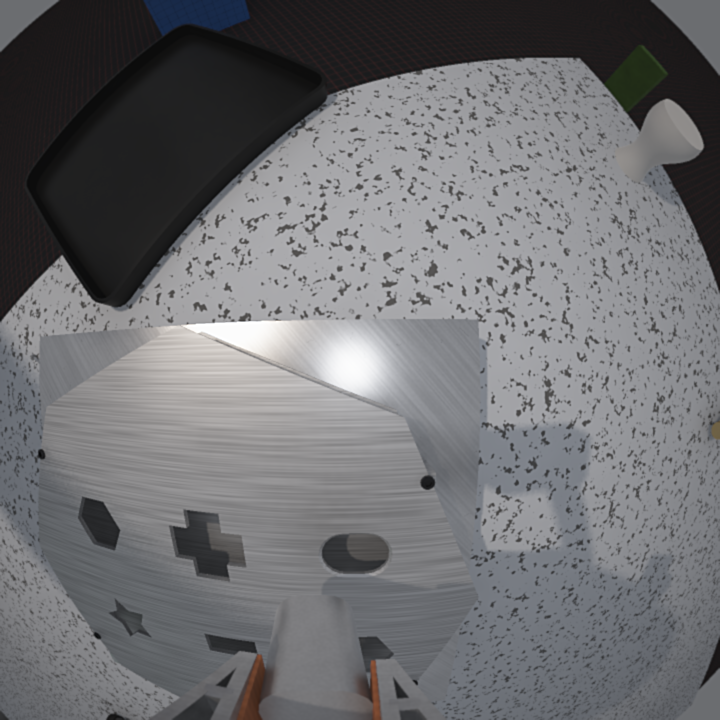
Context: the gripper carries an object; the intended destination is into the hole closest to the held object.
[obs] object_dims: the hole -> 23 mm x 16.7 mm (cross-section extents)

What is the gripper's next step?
Swing the object's back end 5.0° left and 7.8° to the far side, pivoting on its leading end. Shift the object 11.4 mm right and 9.2 mm to the near side. Then slide it straight in.

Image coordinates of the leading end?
(314, 617)

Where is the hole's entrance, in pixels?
(355, 556)

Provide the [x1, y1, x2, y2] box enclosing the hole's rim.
[321, 535, 389, 575]

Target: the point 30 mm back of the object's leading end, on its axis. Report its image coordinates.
(315, 686)

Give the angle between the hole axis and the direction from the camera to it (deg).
32.1°

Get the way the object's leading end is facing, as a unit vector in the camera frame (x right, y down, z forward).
[-0.12, 0.15, 0.98]

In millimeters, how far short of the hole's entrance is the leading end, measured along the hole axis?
23.0 mm

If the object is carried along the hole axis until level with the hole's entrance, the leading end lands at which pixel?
(320, 575)
